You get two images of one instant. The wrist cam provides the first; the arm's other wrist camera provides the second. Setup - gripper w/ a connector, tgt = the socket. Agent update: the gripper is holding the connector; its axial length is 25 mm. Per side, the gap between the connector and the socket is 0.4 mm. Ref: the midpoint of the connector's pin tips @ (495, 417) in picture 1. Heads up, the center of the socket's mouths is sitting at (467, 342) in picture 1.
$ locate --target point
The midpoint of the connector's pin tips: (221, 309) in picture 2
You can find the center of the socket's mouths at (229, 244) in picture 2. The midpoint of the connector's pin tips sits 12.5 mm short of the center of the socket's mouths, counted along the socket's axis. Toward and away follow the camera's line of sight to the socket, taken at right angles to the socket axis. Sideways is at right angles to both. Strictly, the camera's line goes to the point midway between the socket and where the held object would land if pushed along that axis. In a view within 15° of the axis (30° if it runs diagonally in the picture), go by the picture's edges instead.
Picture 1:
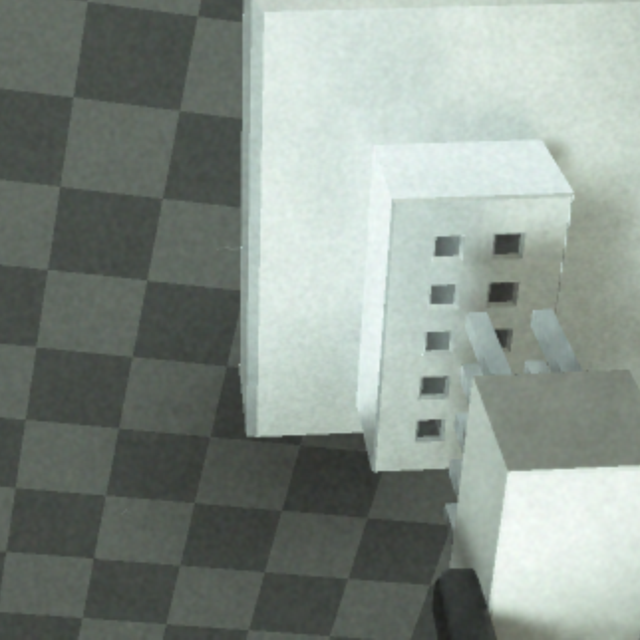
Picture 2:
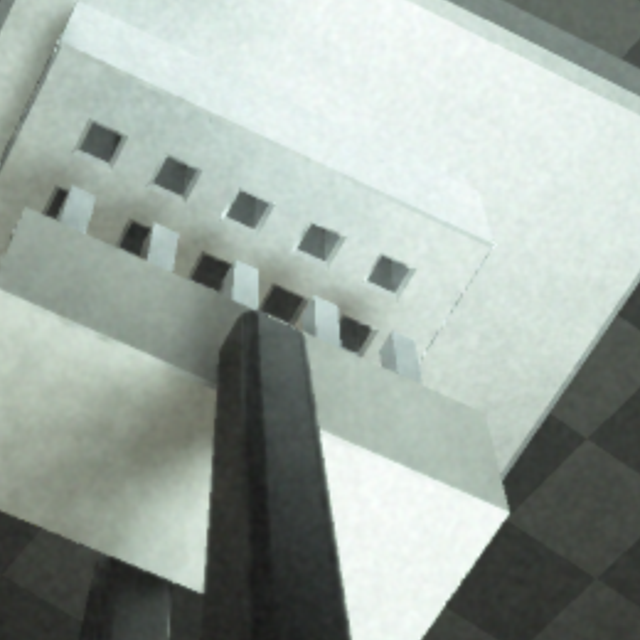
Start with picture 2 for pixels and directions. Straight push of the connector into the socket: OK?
Yes. It's lined up and straight, so push it straight in.
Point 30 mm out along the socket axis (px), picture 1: (543, 543)
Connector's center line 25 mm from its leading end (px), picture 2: (206, 493)
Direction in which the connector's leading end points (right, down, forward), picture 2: [0.01, -0.33, 0.95]
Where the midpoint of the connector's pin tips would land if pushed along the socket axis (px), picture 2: (225, 242)
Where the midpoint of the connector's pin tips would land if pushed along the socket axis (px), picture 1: (467, 344)
